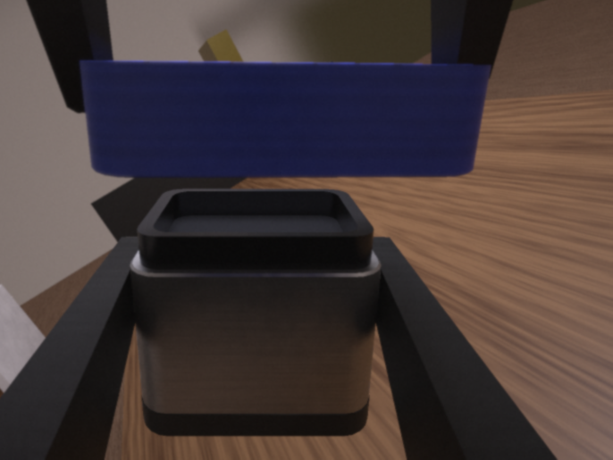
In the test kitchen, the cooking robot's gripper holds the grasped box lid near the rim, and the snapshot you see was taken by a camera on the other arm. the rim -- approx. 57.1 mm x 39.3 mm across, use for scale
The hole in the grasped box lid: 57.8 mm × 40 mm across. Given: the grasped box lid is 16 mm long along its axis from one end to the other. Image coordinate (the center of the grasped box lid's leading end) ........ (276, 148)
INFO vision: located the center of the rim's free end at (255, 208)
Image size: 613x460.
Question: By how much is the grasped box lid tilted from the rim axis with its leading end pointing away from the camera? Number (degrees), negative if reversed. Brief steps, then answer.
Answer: If it were straight, the grasped box lid would be seen about 80° from end-on
It's seen about 79° from end-on
Its rear end leans 80 - 79 = 1° toward the camera, so its leading end points away from the camera
Answer: 1
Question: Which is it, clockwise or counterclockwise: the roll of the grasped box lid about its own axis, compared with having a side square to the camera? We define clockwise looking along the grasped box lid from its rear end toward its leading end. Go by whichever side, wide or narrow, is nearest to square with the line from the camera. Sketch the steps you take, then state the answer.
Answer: Across its leading end, its midline runs from (117, 148) to (430, 148)
Square to the camera, that would run from (122, 145) to (436, 151)
So it's rolled about 6° counterclockwise
Answer: counterclockwise
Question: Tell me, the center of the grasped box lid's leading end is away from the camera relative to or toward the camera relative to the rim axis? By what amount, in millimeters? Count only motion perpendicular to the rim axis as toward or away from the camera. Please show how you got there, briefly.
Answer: Leading end at (276, 148), rim at (255, 208)
Gap along the axis ≈ 21.8 mm
Pushed straight on, it lands at (274, 250)
Its miss has a component of 40.6 px toward the camera
Scale that way ≈ 1.49 px/mm
Offset = 40.6 / 1.49 = 27.2 mm
Answer: 27.2 mm toward
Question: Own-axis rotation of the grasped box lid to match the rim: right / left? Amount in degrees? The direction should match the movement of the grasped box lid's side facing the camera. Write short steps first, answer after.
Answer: Across its leading end, its midline runs from (117, 148) to (430, 148)
Matched to the rim, that would run from (119, 146) to (432, 149)
So it's rolled about 3° right
Answer: 3 degrees left
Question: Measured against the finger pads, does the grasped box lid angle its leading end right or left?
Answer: left
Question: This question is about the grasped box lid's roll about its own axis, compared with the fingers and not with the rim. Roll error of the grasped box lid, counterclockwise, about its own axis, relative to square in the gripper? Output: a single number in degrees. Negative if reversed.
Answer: 0
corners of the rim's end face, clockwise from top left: (166, 189), (344, 189), (380, 236), (130, 236)
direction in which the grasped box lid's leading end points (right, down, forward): [-0.01, 0.95, 0.30]
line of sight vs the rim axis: 71 degrees
